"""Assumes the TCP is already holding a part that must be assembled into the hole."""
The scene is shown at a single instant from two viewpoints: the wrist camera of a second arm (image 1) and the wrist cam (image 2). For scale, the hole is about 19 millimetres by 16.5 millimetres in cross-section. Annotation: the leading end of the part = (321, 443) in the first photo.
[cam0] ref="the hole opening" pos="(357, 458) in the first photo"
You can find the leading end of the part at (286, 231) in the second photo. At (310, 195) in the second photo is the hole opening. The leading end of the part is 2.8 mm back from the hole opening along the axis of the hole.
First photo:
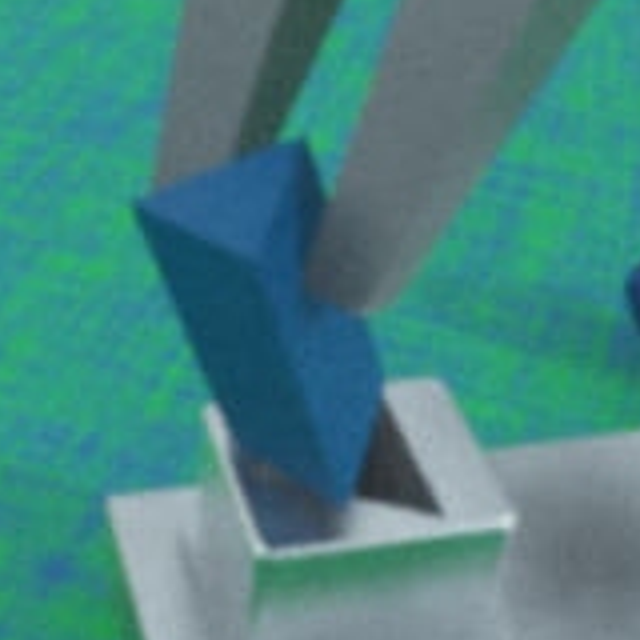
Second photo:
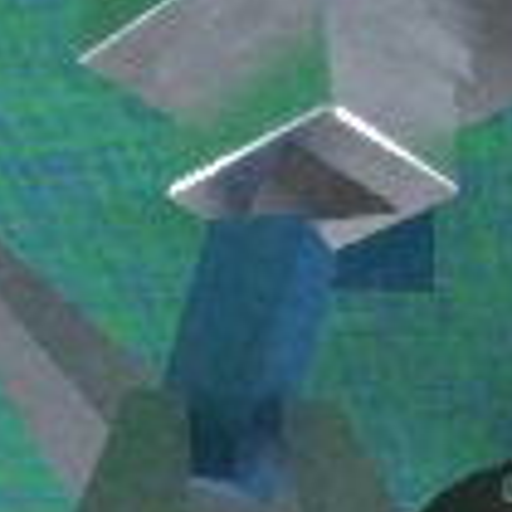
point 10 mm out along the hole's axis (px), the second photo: (309, 274)
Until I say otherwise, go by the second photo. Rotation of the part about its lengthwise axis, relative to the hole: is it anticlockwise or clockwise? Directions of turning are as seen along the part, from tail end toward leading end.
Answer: clockwise
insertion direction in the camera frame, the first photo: [-0.06, 0.78, 0.62]
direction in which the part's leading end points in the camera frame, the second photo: [0.29, -0.93, 0.21]
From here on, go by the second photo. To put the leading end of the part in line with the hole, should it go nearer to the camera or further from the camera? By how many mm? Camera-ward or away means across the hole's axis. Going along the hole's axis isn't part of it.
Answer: 3 mm nearer
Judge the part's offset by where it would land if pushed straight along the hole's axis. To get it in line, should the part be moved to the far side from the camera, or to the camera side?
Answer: To the camera side, 3 mm.
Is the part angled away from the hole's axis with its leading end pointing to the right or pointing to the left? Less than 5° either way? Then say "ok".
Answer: right
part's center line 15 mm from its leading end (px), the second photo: (248, 360)
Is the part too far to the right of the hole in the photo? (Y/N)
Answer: N
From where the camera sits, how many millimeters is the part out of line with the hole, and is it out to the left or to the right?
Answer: 3 mm, to the left
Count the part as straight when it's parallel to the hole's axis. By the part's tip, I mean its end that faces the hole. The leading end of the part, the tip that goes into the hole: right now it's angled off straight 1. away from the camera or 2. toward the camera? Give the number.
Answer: 2
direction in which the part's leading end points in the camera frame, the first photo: [0.28, 0.68, 0.67]
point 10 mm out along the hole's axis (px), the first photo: (370, 373)
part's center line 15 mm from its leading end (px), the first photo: (276, 325)
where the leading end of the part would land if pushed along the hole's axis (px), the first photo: (318, 467)
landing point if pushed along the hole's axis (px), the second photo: (286, 210)
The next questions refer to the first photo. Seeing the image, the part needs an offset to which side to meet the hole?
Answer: The right
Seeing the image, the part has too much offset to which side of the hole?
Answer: The left
